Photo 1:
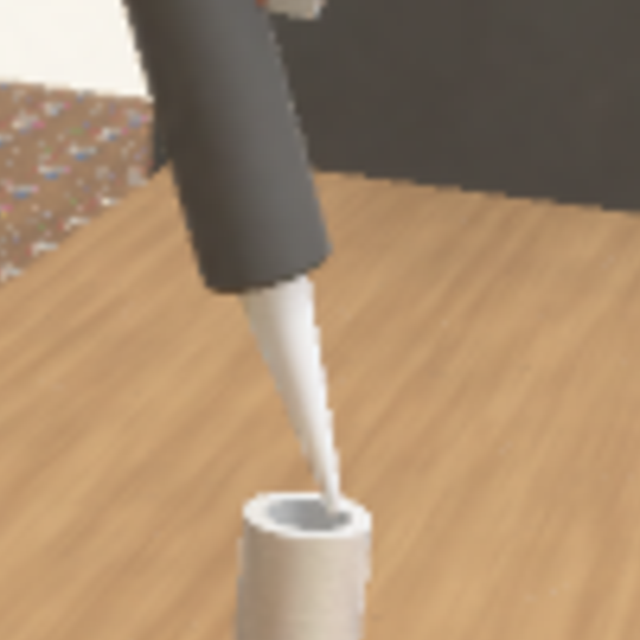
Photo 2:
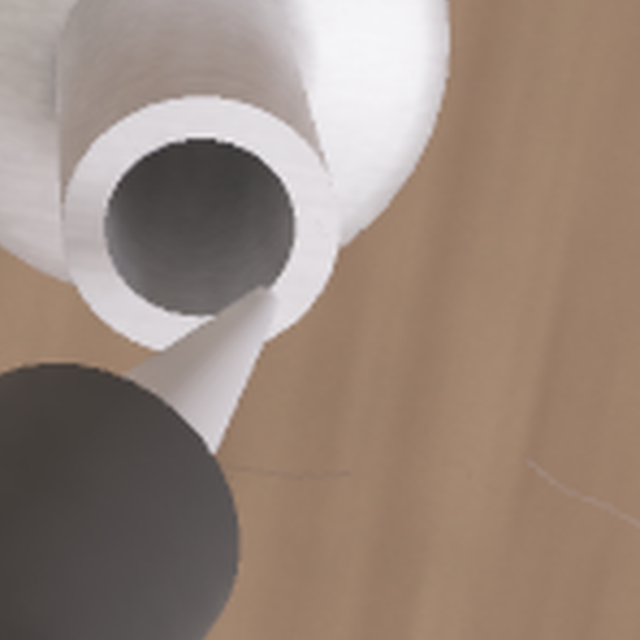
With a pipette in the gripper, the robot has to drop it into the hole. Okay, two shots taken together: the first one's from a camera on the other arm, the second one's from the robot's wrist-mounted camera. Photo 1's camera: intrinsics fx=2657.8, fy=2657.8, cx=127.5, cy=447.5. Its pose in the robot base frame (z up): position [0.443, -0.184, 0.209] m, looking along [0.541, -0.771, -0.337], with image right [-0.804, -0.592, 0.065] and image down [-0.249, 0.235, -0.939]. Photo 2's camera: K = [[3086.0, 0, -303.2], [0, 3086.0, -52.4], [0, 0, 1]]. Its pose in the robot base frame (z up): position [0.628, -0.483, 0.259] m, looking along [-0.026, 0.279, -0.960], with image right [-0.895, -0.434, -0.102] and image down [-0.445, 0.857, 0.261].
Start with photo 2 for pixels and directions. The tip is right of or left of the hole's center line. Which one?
right

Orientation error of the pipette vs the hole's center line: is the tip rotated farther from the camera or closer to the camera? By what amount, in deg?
5° farther

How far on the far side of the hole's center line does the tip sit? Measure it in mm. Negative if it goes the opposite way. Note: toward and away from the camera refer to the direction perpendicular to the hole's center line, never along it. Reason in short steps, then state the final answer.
Photo 2: tip at (263, 302), hole at (199, 228)
Photo 1: tip at (335, 511), hole at (308, 514)
Let g be the gap along the axis, d the offset away from photo 2's camera, and s the offset to the right in photo 2
s ≈ 2.7 mm
In photo 2 it looks 4.5 mm out along the axis: 0.35 g + 0.94 d - 0.02 s = 4.5
In photo 1 it looks 0.8 mm out along the axis: 0.93 g - 0.35 d + 0.04 s = 0.8
Solving: g = 2.3 mm, d = 4.0 mm
So: 4.0

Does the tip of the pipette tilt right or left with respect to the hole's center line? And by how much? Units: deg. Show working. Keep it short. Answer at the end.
Tip at (263, 302)
30 mm back along its center line: (79, 519)
If it were straight, that would be at (313, 551)
The difference has a component of 225.1 px left
At about 22.25 px/mm, that's 225.1 / 22.25 = 10.1 mm
Its rear end leans asin(10.1 / 30) = 20° that way, so its tip points right
So: 20° right
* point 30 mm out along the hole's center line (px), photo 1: (331, 268)
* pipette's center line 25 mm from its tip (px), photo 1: (278, 307)
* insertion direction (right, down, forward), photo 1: [-0.06, 0.94, 0.34]
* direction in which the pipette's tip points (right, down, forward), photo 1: [0.28, 0.93, 0.26]
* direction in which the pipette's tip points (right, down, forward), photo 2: [0.44, -0.23, 0.87]
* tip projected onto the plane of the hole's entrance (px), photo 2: (260, 288)
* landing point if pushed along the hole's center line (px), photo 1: (334, 528)

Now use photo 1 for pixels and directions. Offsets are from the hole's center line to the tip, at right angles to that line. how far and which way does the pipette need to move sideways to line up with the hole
3.2 mm left

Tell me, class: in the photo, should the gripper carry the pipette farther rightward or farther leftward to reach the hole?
It should carry it farther leftward.

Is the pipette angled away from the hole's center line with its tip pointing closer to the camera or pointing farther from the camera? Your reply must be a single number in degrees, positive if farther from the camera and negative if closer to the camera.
-2

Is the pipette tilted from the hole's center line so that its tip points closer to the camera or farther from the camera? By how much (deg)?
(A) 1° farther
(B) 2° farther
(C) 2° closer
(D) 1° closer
C
